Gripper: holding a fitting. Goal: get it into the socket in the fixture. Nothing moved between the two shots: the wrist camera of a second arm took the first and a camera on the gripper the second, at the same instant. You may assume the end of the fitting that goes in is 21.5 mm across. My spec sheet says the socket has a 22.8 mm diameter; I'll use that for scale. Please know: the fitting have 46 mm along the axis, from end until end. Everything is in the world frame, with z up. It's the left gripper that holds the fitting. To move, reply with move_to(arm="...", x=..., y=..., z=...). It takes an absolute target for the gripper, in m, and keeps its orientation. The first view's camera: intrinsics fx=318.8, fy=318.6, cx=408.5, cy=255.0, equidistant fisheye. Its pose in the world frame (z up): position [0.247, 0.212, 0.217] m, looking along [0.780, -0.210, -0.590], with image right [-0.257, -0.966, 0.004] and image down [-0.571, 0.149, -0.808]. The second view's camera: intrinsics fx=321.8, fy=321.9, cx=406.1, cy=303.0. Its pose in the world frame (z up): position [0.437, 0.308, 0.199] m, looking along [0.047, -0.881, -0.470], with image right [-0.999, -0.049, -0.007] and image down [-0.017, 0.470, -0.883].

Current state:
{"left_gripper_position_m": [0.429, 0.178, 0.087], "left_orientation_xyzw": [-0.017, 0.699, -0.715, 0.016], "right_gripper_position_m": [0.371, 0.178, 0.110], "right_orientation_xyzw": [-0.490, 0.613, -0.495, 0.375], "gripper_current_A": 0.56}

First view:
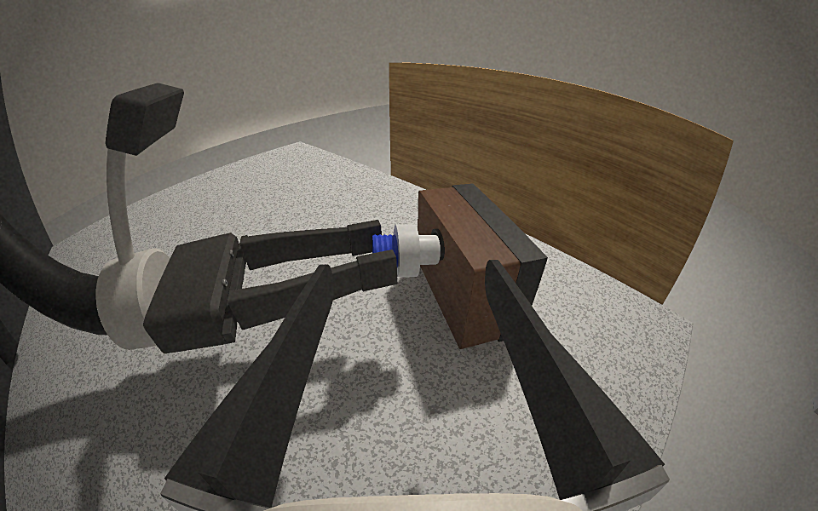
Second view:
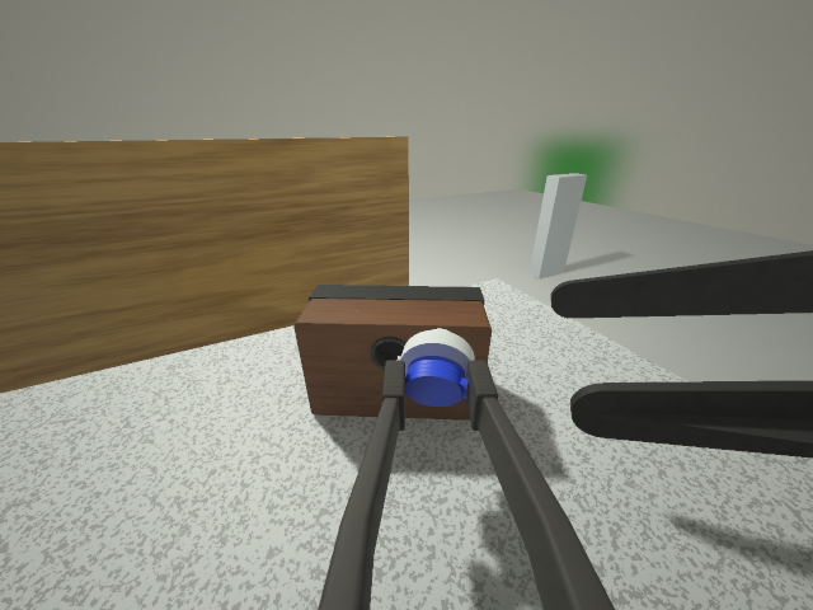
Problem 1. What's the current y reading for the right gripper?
0.178
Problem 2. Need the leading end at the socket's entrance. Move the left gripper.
move_to(arm="left", x=0.462, y=0.166, z=0.067)
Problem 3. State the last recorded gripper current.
0.56 A
